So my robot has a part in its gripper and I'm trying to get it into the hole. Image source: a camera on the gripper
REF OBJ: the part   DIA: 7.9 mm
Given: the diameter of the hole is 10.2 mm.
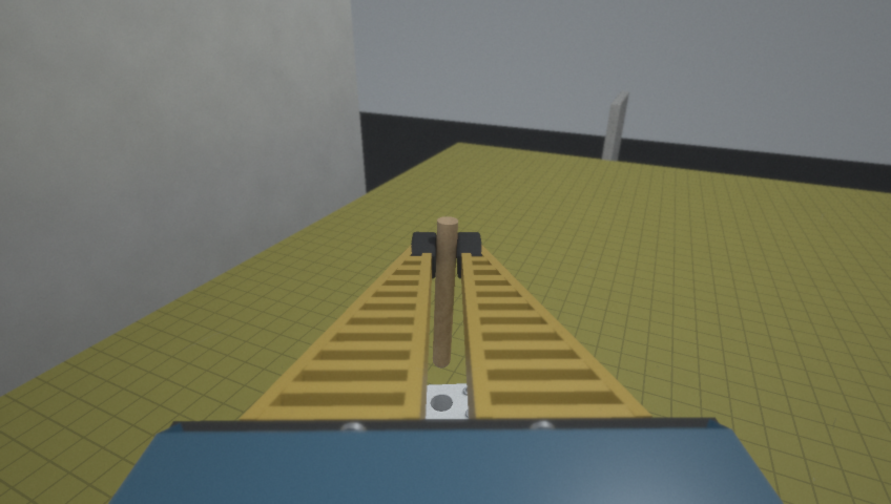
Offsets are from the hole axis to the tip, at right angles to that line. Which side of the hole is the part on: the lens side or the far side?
the far side

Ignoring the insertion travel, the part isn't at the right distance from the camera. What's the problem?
It's too far from the camera.

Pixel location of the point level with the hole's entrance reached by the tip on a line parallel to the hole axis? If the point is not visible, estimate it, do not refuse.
(441, 400)

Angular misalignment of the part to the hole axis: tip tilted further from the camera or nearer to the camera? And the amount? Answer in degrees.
1° nearer

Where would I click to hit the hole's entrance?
(441, 402)

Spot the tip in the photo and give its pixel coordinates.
(441, 365)

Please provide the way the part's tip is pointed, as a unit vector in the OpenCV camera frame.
[-0.05, 0.90, 0.44]
